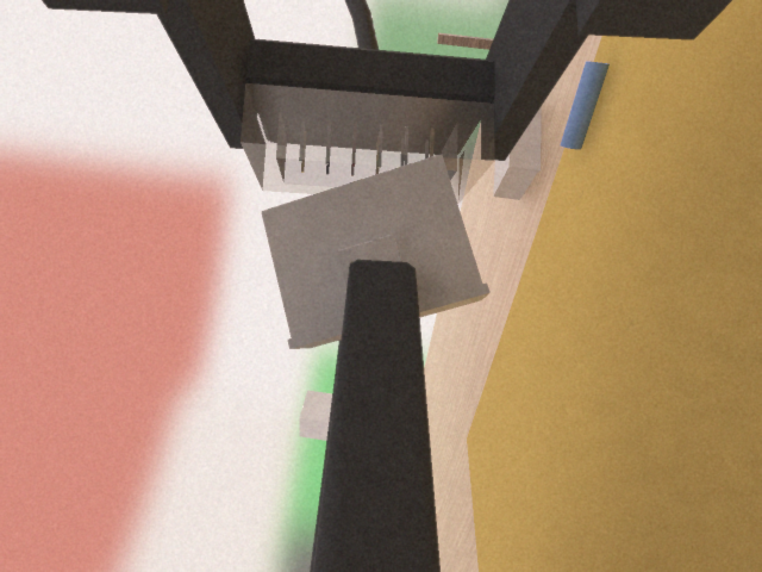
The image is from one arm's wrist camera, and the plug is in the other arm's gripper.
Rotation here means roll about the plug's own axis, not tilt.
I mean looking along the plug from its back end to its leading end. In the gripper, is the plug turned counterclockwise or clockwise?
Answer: Counterclockwise
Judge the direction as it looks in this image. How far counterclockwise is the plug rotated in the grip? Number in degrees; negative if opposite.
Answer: +12
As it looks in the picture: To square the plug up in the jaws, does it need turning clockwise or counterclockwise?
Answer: Clockwise
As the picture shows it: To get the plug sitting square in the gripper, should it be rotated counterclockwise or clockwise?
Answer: Clockwise
